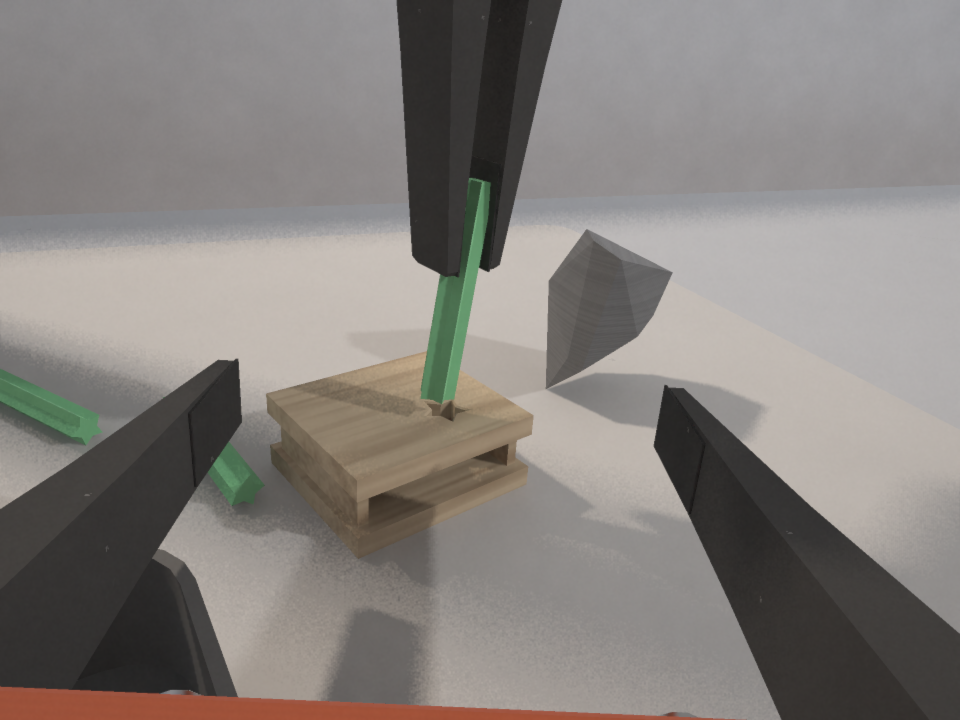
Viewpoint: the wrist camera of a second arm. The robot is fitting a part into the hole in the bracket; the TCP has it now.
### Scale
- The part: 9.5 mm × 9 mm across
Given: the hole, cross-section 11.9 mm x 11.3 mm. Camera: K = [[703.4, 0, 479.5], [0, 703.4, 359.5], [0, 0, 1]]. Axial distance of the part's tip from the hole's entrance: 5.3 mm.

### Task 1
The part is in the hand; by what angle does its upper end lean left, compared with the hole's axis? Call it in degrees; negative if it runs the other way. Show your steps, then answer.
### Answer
Tip at (435, 396)
50 mm back along its center line: (469, 205)
If it were straight, that would be at (442, 206)
The difference has a component of 27.1 px right
At about 4.24 px/mm, that's 27.1 / 4.24 = 6.4 mm
Its upper end leans asin(6.4 / 50) = 7° that way, so its tip points left
So: -7
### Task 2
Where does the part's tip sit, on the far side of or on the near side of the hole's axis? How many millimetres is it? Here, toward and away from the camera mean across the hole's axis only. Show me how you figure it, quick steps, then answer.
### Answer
Tip at (435, 396), hole at (444, 409)
Gap along the axis ≈ 5.3 mm
Pushed straight in, it lands at (434, 414)
Its miss has a component of 5.8 px to the near side
Scale that way ≈ 1.84 px/mm
Offset = 5.8 / 1.84 = 3.2 mm
So: 3.2 mm to the near side
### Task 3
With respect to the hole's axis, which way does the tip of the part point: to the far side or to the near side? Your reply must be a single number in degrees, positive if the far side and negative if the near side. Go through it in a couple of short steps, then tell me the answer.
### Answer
If it were straight, the part would be seen about 62° from end-on
It's seen about 68° from end-on
Its upper end leans 68 - 62 = 6° to the far side, so its tip points to the near side
So: -6
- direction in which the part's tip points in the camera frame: [-0.18, 0.93, 0.31]
